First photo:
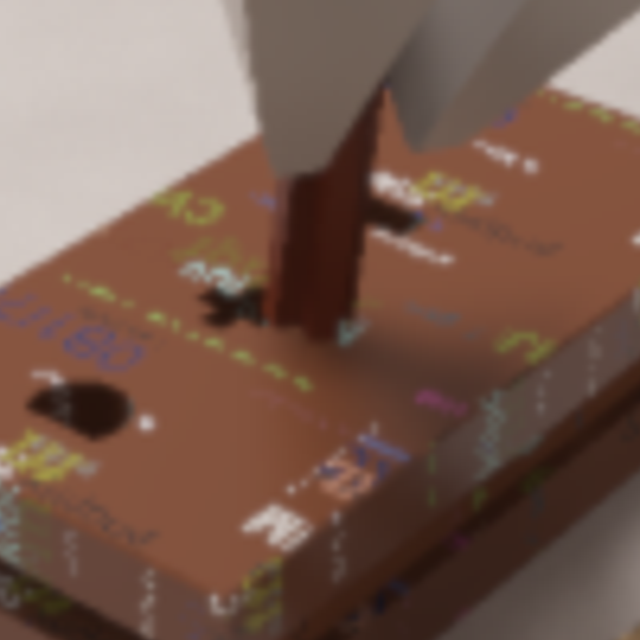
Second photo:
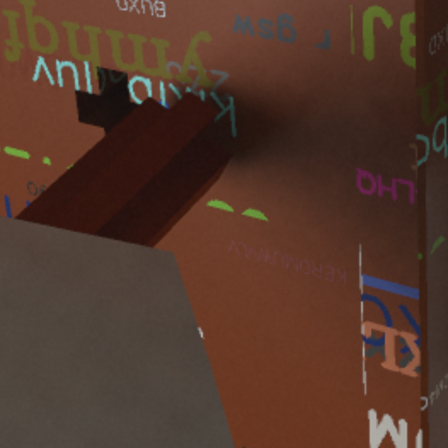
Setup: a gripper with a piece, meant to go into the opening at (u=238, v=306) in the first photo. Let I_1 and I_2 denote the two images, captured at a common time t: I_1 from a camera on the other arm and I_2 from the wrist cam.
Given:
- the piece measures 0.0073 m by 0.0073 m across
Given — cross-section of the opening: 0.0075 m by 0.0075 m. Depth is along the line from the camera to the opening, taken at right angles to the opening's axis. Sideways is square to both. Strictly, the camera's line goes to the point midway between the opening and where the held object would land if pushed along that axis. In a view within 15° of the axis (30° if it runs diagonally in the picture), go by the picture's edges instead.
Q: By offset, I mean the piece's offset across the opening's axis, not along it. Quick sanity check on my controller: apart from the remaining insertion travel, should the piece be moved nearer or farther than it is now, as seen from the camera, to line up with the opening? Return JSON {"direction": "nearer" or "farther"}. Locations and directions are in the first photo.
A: {"direction": "farther"}
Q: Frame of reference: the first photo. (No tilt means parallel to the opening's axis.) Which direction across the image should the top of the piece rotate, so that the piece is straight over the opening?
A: Left
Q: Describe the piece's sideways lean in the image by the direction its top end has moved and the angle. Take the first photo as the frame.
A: Right, 5°
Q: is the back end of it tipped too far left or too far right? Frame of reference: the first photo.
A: right
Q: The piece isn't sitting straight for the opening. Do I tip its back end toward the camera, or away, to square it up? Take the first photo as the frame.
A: Away
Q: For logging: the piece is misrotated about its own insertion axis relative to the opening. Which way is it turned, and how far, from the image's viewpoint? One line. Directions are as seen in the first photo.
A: clockwise 30 degrees
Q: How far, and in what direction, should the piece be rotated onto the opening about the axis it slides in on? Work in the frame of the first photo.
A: 30 degrees counterclockwise
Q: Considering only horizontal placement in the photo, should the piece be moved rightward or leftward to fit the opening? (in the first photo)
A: It should be moved leftward.
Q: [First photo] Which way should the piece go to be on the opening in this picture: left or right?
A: left
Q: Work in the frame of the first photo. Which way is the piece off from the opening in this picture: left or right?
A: right
